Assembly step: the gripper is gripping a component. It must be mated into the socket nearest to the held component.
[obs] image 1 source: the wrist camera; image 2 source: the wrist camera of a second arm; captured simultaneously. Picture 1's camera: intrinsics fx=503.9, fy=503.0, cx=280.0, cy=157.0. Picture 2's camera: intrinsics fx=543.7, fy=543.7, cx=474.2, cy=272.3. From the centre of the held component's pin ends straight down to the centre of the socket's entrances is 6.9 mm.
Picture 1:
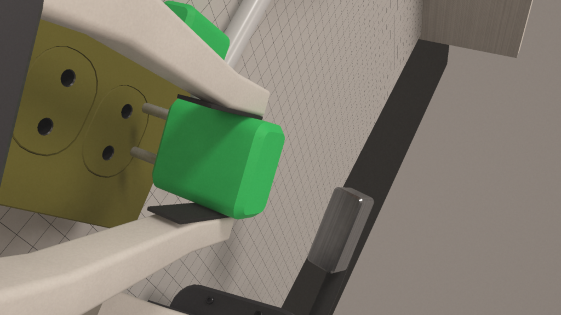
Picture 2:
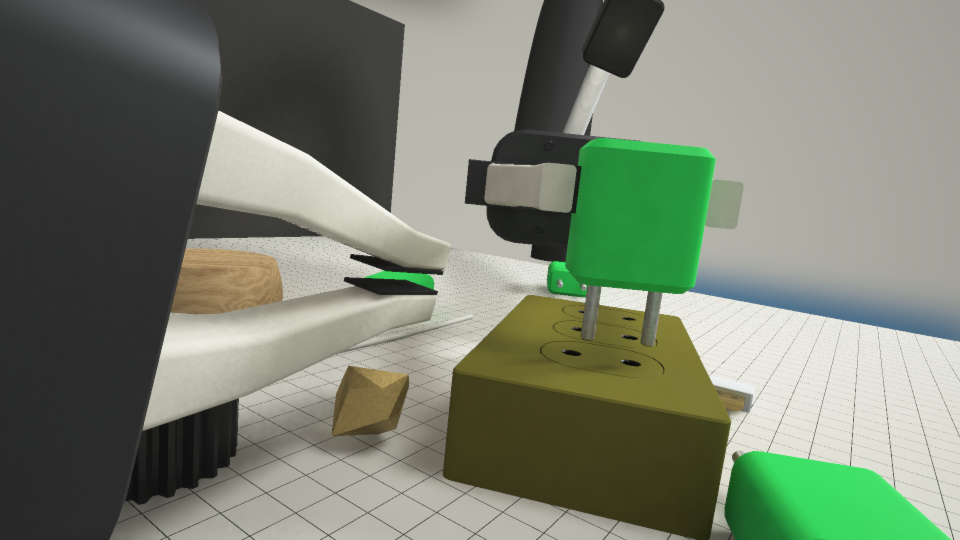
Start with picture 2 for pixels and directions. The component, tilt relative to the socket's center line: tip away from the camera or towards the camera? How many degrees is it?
1 degree away

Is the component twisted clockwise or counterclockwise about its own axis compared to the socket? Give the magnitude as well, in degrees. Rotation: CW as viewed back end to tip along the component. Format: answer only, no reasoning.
14 degrees counterclockwise

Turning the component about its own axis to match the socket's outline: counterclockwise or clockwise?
Clockwise

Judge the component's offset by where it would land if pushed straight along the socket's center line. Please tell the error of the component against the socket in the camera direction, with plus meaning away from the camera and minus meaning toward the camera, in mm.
-3.1 mm

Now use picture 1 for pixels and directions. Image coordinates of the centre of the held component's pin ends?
(138, 129)

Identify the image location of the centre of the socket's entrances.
(117, 132)

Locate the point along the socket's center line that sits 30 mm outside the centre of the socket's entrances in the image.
(174, 152)

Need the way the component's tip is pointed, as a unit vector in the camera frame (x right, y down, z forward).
[-0.87, -0.29, 0.39]

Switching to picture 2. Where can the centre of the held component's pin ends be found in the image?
(617, 342)

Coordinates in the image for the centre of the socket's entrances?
(600, 357)

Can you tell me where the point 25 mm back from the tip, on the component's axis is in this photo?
(628, 264)

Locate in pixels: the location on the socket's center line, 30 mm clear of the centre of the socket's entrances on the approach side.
(613, 267)

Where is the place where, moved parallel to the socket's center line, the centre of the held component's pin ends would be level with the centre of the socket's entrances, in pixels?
(614, 362)

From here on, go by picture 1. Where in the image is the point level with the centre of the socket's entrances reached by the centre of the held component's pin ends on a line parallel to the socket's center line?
(126, 125)

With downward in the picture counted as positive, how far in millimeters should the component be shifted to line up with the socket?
+4.0 mm

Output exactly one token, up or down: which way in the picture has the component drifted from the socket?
up
